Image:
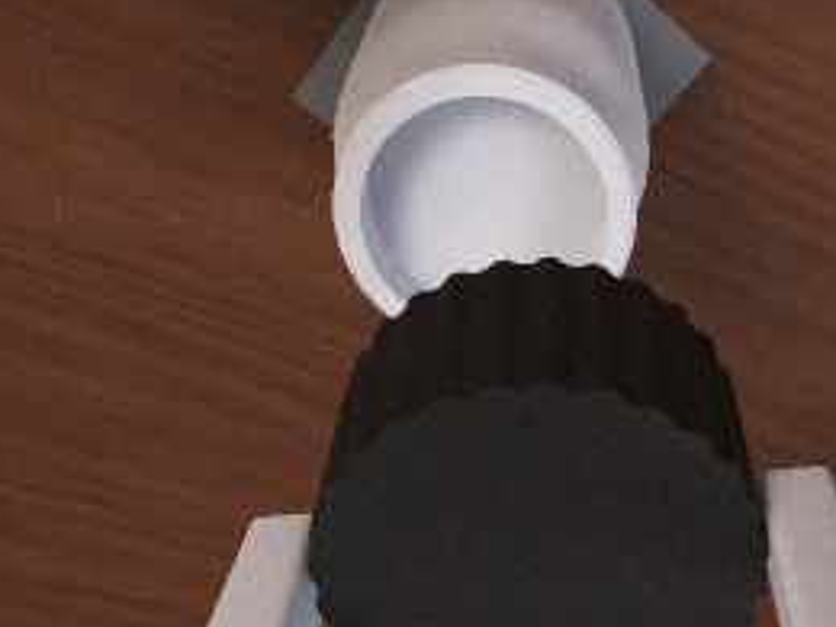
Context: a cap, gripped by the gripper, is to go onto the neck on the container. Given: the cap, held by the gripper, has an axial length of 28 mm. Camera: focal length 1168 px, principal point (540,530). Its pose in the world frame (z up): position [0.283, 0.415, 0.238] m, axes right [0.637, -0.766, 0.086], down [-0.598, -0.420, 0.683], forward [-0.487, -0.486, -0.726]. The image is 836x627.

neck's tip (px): (484,222)
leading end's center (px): (540,440)
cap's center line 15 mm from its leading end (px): (539,509)
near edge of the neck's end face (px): (490,73)
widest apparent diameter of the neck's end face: 293 px
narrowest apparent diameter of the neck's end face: 274 px
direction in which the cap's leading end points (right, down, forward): [0.01, -0.63, 0.78]
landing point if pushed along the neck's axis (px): (542,287)
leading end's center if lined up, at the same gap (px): (469,368)
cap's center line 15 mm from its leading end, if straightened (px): (539,509)
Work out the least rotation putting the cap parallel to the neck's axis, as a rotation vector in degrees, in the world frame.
[0, 0, 0]
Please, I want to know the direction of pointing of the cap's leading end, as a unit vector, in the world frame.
[0.00, -0.12, -0.99]
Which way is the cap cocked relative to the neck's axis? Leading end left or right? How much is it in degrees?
0.0°
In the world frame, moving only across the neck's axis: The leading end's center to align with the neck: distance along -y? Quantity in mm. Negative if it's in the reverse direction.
-13.8
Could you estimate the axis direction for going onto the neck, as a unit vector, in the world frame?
[0.00, -0.12, -0.99]
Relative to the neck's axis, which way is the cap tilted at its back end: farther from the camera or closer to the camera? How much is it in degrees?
0.0°
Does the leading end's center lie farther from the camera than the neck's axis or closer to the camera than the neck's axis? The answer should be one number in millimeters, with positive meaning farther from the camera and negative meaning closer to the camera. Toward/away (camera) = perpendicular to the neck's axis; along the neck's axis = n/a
10.4
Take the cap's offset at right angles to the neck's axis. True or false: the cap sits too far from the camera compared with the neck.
True
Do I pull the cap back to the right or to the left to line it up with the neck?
left
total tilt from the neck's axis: 0.0°
